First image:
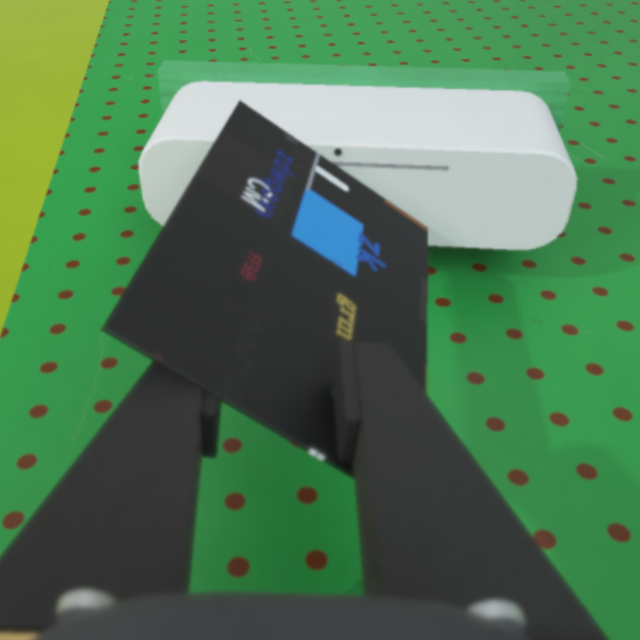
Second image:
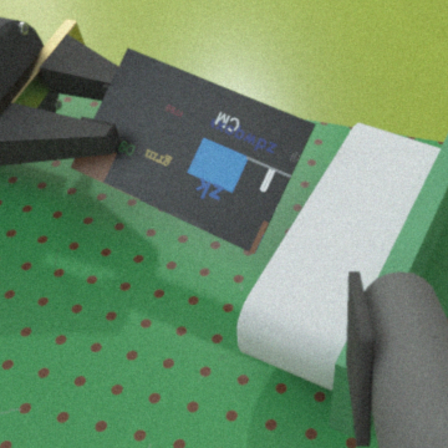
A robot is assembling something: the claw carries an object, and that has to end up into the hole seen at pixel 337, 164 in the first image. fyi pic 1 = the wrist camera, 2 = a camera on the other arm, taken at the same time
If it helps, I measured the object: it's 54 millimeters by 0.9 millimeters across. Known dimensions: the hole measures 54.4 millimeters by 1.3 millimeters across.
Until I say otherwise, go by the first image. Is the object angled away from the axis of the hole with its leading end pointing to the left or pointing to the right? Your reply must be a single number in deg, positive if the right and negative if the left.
3
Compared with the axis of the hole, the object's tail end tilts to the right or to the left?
Left
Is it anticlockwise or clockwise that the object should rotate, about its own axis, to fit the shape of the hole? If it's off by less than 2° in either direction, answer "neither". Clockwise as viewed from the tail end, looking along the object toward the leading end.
Anticlockwise
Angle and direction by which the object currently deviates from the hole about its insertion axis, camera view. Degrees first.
33° clockwise
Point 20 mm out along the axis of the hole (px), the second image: [261, 189]
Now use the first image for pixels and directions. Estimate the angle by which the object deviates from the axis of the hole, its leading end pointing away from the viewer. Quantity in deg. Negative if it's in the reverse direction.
3
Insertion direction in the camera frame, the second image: [0.91, 0.34, -0.26]
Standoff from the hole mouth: 10.1 mm
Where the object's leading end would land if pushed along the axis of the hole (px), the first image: [337, 146]
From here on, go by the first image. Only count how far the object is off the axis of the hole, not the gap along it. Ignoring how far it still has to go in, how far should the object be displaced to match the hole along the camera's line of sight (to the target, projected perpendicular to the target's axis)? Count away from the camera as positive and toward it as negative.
+4.7 mm
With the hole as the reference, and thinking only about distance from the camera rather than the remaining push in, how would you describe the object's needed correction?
Further from the camera
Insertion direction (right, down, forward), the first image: [0.12, -0.59, 0.80]
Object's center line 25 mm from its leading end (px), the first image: [322, 217]
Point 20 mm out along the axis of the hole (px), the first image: [332, 205]
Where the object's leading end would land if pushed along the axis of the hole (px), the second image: [309, 197]
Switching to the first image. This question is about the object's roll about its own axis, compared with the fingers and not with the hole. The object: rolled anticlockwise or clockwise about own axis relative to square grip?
Clockwise
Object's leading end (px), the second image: [285, 189]
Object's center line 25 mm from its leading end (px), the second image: [228, 164]
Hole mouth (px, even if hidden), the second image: [309, 206]
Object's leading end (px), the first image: [335, 166]
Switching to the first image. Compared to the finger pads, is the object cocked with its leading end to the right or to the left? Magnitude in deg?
10° right
